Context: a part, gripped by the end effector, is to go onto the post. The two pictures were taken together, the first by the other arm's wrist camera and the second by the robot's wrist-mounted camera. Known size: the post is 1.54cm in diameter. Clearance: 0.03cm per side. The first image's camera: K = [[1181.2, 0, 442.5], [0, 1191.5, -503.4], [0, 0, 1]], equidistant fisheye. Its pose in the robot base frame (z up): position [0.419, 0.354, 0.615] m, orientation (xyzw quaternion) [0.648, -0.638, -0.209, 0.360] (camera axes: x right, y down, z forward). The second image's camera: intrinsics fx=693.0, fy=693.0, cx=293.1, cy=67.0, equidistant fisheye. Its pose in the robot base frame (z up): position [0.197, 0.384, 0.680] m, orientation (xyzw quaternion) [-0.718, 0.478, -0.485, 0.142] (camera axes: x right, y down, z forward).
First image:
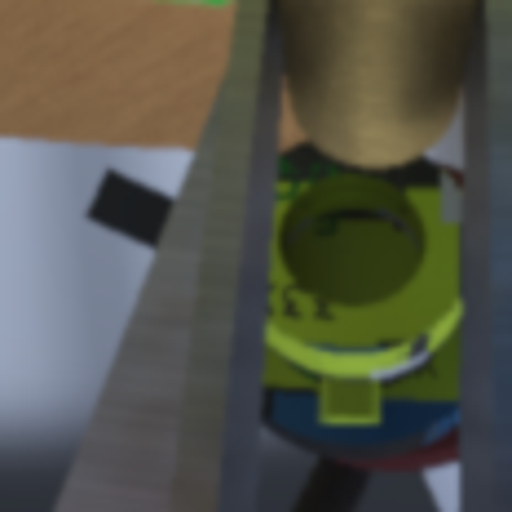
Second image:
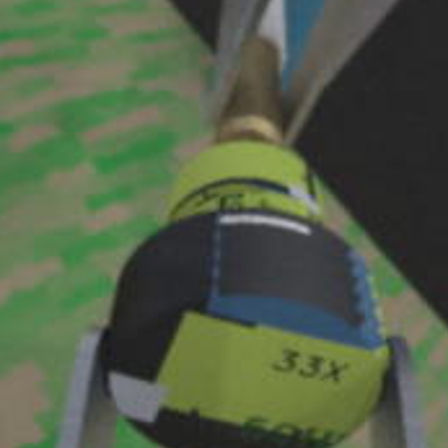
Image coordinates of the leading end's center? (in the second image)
(245, 206)

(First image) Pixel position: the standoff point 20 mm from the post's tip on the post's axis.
(370, 172)

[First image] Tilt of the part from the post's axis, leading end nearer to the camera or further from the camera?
Further

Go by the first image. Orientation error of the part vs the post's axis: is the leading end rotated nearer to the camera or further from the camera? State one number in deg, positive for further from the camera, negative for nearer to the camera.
2

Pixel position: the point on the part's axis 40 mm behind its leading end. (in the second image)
(245, 376)

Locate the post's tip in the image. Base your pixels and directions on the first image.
(373, 97)

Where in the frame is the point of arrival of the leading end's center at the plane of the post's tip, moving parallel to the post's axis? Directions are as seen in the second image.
(249, 129)

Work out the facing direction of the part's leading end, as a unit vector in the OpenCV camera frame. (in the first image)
[0.05, -0.82, -0.57]

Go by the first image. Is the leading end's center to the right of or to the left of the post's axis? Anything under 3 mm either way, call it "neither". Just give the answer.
neither

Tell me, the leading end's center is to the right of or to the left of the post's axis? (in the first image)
Left

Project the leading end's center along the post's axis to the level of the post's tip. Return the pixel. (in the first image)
(351, 150)

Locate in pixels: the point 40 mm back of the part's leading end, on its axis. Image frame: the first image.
(356, 330)

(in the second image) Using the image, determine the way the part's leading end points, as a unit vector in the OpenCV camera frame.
[-0.06, -0.39, 0.92]

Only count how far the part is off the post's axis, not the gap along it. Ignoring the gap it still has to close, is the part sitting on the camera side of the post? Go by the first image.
Yes

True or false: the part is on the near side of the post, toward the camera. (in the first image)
True

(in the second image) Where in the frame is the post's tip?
(247, 151)

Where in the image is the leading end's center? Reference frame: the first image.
(352, 239)

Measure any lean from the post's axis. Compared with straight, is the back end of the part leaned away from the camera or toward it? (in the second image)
Toward the camera

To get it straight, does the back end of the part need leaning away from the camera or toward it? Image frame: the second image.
Away from the camera
